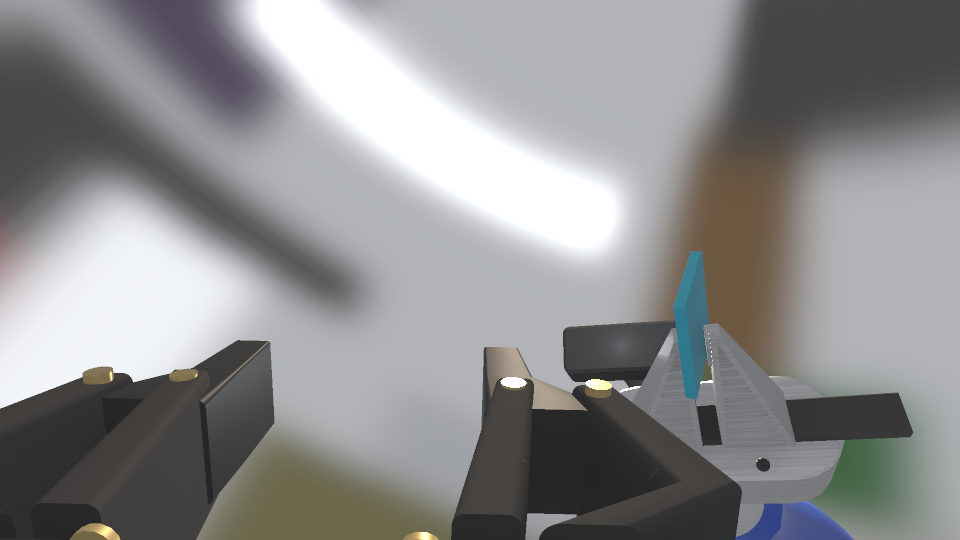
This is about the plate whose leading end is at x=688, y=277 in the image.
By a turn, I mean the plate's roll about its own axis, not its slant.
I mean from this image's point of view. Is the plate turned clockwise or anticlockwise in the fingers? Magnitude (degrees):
Clockwise, 15°

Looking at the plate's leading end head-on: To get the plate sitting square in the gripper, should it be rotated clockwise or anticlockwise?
Anticlockwise

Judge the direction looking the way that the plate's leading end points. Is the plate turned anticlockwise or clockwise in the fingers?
Anticlockwise
